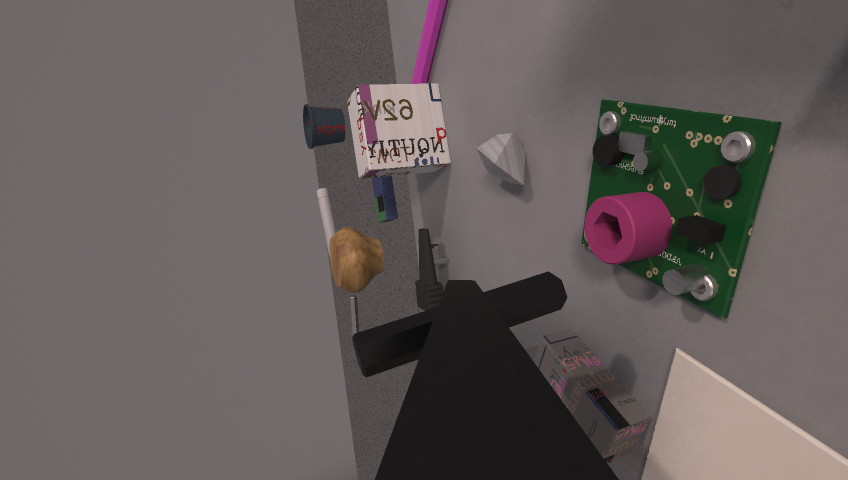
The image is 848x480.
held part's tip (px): (557, 289)
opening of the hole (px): (607, 231)
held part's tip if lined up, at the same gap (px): (549, 240)
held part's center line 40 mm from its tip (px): (390, 345)
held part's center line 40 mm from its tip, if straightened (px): (391, 325)
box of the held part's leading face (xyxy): [547, 274, 566, 305]
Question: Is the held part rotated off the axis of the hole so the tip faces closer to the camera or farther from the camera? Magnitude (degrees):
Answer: closer, 7°
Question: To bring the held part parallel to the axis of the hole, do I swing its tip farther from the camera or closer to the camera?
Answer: farther
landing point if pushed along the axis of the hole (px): (614, 277)
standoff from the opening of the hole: 16.9 mm
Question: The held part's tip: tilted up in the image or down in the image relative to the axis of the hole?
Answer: up
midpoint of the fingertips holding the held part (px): (460, 308)
